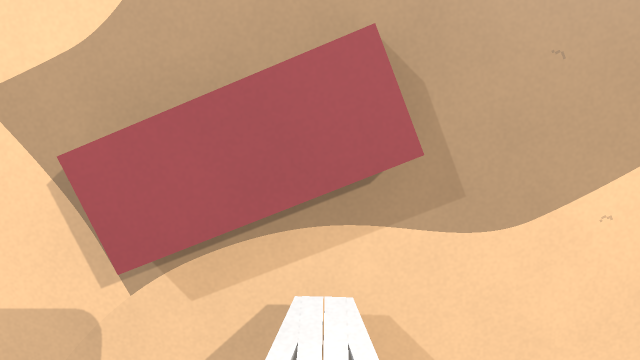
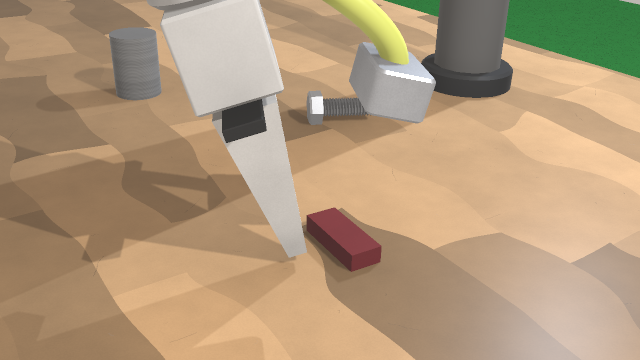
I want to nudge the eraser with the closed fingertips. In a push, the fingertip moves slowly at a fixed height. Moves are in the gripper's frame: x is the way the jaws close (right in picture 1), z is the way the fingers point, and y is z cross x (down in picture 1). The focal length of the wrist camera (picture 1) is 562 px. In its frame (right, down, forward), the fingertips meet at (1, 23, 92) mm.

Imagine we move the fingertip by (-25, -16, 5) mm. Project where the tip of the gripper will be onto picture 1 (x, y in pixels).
(164, 219)

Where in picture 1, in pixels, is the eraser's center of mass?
(244, 149)

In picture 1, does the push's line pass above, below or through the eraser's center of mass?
Below it

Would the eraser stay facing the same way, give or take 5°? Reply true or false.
false
